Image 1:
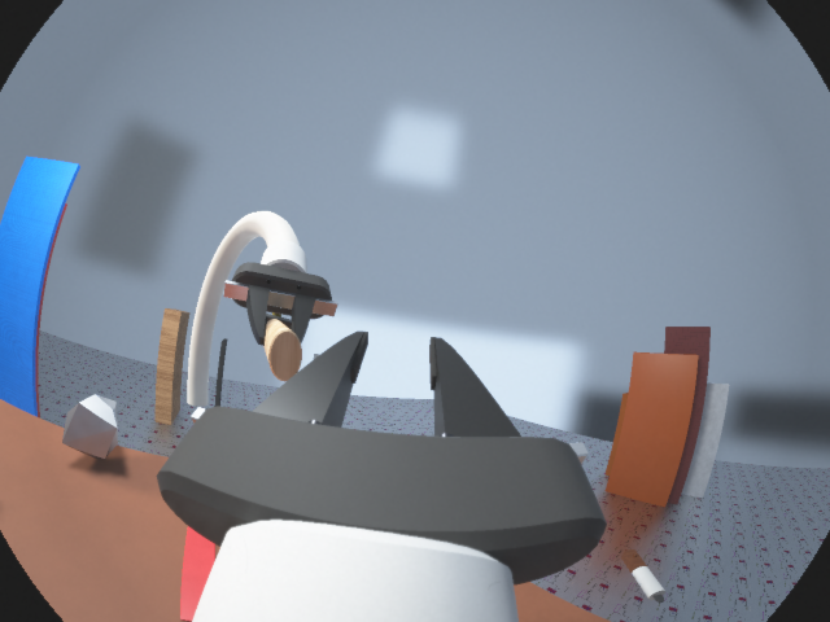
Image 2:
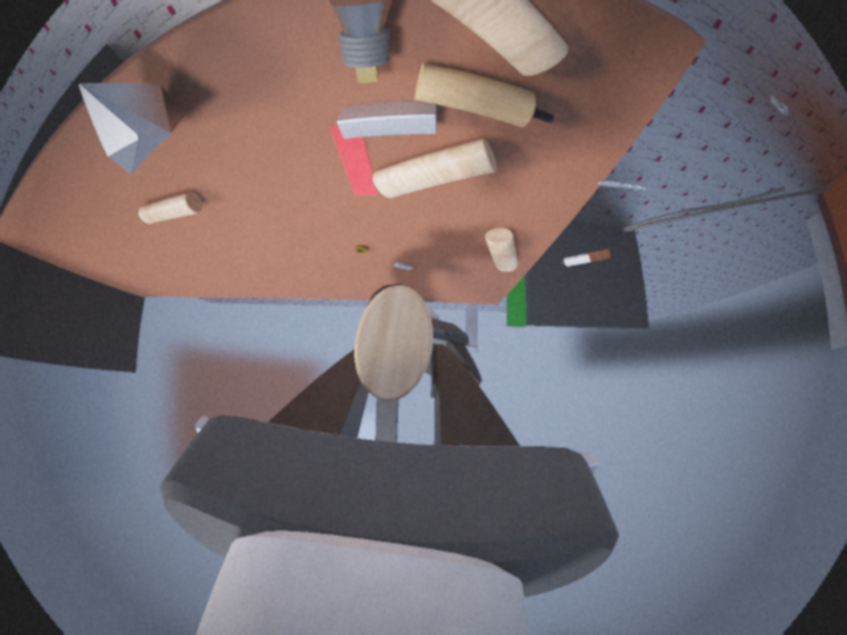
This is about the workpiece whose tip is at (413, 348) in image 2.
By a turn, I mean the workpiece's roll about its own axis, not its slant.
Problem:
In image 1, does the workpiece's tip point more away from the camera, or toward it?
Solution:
toward

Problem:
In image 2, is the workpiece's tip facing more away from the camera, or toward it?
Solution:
away

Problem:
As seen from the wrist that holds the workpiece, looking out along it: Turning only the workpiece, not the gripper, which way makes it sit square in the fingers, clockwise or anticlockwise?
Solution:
anticlockwise
